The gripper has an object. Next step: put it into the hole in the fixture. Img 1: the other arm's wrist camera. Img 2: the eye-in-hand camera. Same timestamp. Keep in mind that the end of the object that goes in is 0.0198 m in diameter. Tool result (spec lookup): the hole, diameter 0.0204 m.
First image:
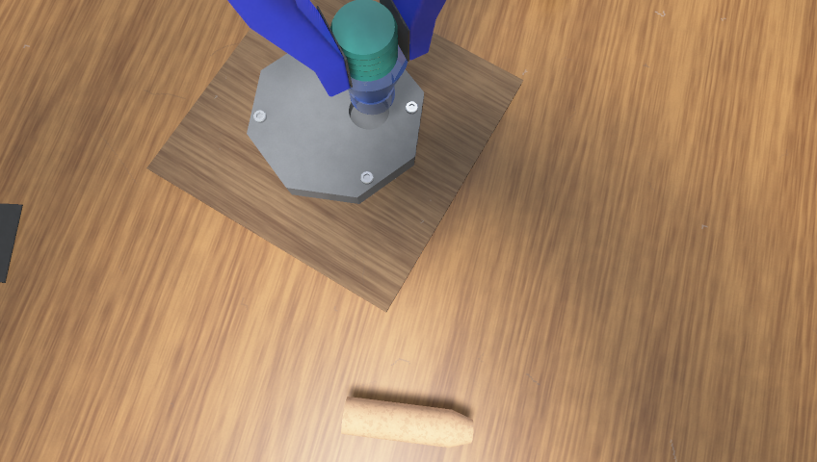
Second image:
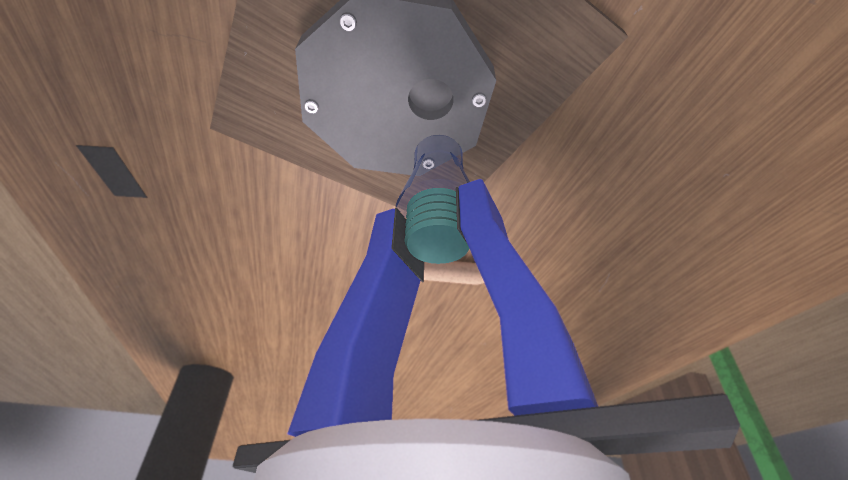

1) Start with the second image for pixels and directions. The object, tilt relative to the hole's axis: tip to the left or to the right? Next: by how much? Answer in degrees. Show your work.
Tip at (438, 153)
30 mm back along its center line: (438, 206)
If it were straight, that would be at (438, 206)
The difference has a component of 0.0 px to the right
At about 2.73 px/mm, that's 0.0 / 2.73 = 0.0 mm
Its back end leans asin(0.0 / 30) = 0° that way
So: 0°
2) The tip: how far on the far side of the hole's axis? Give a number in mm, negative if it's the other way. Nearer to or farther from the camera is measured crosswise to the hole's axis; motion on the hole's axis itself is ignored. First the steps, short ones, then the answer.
The second image: tip at (438, 153), hole at (430, 100)
The first image: tip at (372, 95), hole at (369, 110)
Let g be the gap along the axis, d the offset away from the second image's camera, and s the offset to the right in the second image
s ≈ 3.5 mm
In the second image it looks 20.7 mm out along the axis: 0.53 g + 0.85 d - 0.01 s = 20.7
In the first image it looks 6.3 mm out along the axis: 0.44 g - 0.89 d - 0.12 s = 6.3
Solving: g = 28.6 mm, d = 6.6 mm
So: 6.6
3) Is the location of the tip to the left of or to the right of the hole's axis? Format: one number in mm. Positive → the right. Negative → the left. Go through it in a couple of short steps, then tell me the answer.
Tip at (438, 153), hole at (430, 100)
Gap along the axis ≈ 28.6 mm
Pushed straight in, it lands at (438, 113)
Its miss has a component of 7.7 px to the right
Scale that way ≈ 2.21 px/mm
Offset = 7.7 / 2.21 = 3.5 mm
So: 3.5
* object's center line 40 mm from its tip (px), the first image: (365, 40)
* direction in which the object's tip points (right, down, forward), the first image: [-0.01, 0.20, 0.98]
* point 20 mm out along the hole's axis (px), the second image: (430, 127)
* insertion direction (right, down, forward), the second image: [0.02, -0.78, 0.63]
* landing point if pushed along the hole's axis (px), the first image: (376, 122)
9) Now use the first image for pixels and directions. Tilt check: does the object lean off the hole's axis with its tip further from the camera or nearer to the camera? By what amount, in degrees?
0°
